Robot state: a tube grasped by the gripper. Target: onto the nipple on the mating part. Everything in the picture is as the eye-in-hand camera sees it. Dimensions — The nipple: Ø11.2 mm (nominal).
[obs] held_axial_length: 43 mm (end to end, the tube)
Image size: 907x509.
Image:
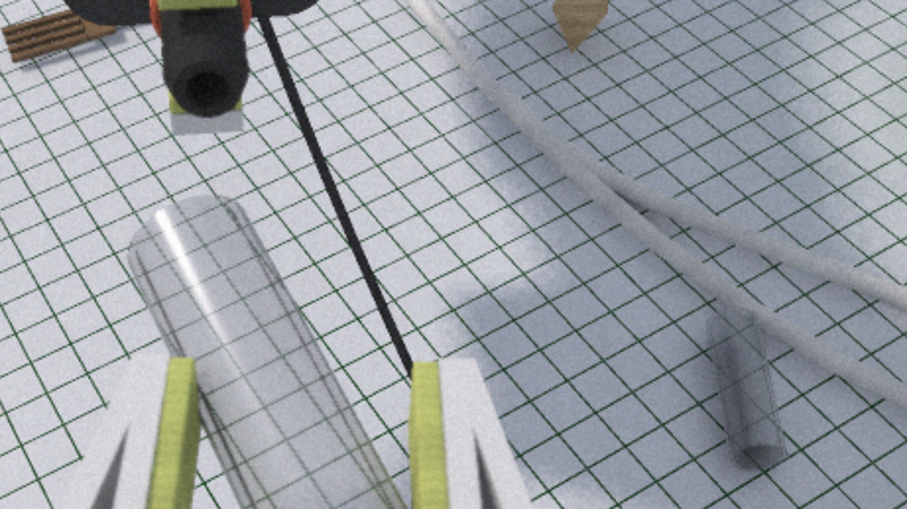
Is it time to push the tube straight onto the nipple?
Not yet. Tilt the tube's rear end 18° left and 8° toward the camera, pivoting on its leading end. Shift the tube 3.5 mm right and 2.2 mm away from the camera. Then guide it straight on.
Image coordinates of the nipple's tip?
(207, 89)
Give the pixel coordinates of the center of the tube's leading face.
(187, 239)
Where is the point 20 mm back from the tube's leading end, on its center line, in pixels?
(260, 384)
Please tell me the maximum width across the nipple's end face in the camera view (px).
69
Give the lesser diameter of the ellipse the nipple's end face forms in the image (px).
57
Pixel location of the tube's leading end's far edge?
(188, 278)
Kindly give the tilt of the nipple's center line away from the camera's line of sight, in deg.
36
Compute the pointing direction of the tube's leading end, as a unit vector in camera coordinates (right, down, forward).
[-0.42, -0.75, 0.50]
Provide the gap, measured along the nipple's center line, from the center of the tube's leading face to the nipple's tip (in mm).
29.6
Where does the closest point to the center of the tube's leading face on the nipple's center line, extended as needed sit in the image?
(221, 252)
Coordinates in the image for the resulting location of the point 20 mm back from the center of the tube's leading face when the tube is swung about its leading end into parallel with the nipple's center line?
(195, 381)
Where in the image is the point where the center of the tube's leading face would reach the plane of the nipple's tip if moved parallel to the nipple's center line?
(178, 76)
